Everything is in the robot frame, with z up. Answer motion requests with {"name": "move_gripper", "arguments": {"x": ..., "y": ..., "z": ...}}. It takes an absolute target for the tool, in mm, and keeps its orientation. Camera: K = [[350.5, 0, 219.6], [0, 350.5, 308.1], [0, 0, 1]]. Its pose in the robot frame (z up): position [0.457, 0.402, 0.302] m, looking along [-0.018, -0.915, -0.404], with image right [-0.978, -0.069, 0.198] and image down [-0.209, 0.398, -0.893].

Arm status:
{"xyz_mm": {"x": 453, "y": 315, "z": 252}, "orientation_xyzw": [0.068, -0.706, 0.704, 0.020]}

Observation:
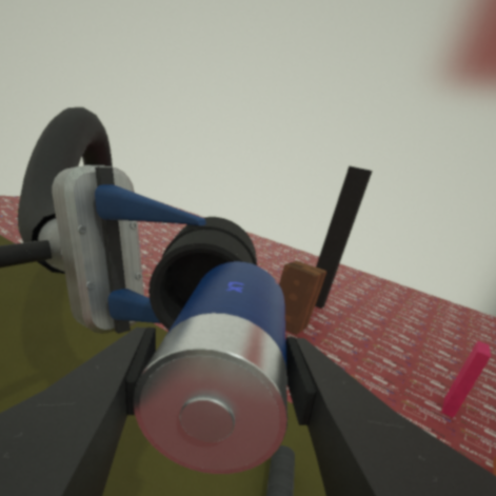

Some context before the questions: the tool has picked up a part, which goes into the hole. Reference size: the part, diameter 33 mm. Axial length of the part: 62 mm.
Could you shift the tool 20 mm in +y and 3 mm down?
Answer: {"name": "move_gripper", "arguments": {"x": 453, "y": 335, "z": 249}}
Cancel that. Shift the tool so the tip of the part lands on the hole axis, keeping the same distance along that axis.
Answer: {"name": "move_gripper", "arguments": {"x": 467, "y": 315, "z": 249}}
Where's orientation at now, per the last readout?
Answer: [0.068, -0.706, 0.704, 0.020]
